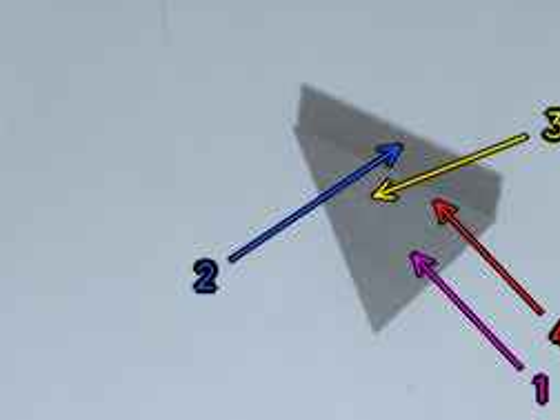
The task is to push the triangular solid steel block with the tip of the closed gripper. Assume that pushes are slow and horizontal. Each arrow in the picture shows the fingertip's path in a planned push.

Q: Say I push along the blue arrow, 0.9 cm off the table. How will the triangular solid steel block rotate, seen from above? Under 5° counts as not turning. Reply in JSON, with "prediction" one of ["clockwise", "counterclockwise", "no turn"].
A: {"prediction": "clockwise"}
